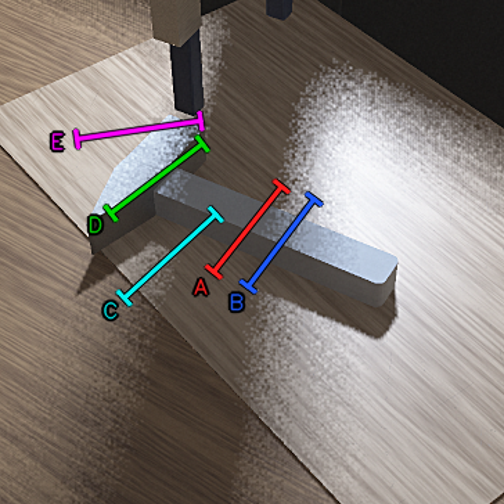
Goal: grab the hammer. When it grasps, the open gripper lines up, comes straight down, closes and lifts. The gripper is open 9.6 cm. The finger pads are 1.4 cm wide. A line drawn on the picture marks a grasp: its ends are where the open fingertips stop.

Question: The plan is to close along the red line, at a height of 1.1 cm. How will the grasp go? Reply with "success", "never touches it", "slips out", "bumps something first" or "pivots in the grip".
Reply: pivots in the grip
